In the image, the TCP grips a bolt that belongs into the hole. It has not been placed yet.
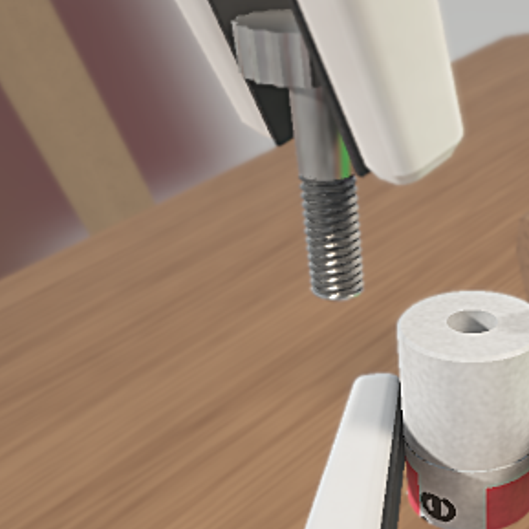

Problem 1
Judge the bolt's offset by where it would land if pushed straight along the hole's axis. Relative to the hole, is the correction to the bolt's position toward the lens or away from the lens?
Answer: Away from the lens
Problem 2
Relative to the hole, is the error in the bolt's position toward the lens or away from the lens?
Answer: Toward the lens
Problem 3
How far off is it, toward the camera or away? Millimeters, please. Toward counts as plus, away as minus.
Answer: +7.5 mm
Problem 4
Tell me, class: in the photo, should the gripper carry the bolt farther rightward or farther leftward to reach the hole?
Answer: It should carry it farther rightward.
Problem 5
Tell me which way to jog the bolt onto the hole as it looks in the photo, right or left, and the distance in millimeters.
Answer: Right, 13.3 millimeters
